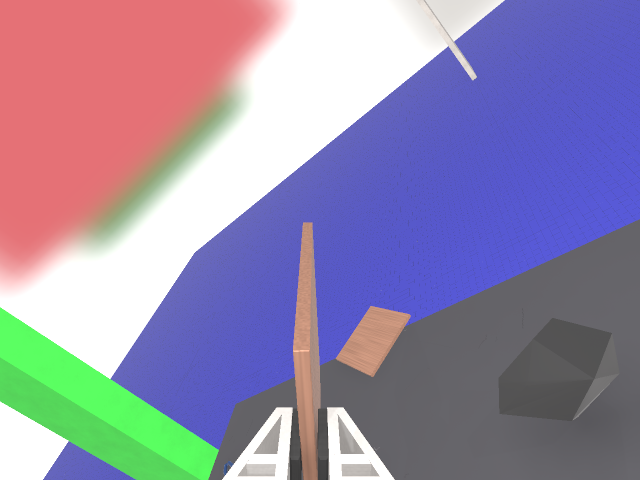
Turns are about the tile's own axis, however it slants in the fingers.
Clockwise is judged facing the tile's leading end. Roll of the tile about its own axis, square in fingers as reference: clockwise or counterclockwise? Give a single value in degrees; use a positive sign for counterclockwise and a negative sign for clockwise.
-3
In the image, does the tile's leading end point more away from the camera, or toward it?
Away
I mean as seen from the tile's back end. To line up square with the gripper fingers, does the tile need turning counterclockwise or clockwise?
Clockwise
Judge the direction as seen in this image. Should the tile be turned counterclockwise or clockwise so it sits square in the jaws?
Clockwise
